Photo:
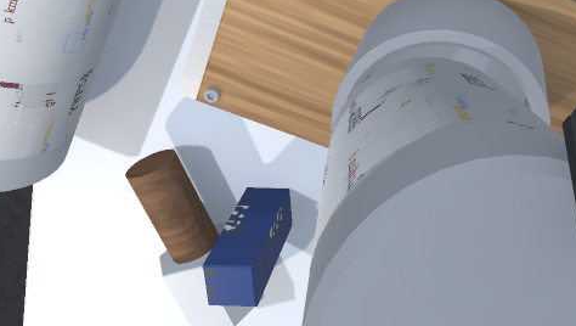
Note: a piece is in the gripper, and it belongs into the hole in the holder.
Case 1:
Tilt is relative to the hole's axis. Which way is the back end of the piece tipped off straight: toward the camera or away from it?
The back end is tipped toward the camera.
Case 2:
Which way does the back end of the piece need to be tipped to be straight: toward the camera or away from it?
The back end needs to be tipped away from the camera.
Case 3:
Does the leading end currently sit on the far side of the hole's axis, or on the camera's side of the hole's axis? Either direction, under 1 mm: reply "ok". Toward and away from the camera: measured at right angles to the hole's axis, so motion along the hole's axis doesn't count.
camera's side
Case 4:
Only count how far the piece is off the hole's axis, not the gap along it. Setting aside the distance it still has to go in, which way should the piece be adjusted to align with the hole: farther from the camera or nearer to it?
Farther
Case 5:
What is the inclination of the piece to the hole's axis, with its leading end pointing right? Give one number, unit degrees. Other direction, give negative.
-8
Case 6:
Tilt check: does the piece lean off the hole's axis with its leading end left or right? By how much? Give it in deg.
left, 8 degrees
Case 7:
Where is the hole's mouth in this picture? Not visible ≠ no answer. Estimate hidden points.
(441, 132)
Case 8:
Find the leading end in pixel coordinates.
(428, 152)
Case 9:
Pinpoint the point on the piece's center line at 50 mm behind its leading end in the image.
(449, 207)
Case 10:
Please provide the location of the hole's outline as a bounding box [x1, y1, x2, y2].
[348, 47, 533, 209]
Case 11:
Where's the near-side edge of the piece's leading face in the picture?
(437, 63)
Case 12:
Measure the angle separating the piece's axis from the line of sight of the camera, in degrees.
16 degrees
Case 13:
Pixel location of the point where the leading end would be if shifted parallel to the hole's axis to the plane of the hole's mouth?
(432, 126)
